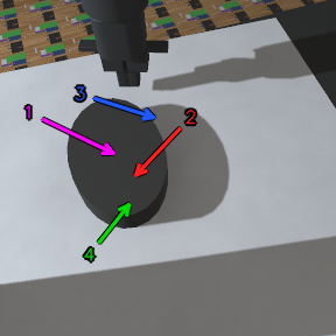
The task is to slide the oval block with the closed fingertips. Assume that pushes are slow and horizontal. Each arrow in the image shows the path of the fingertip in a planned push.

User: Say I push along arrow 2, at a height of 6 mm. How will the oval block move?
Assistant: It slides, and turns clockwise by about 30° (seen from above).
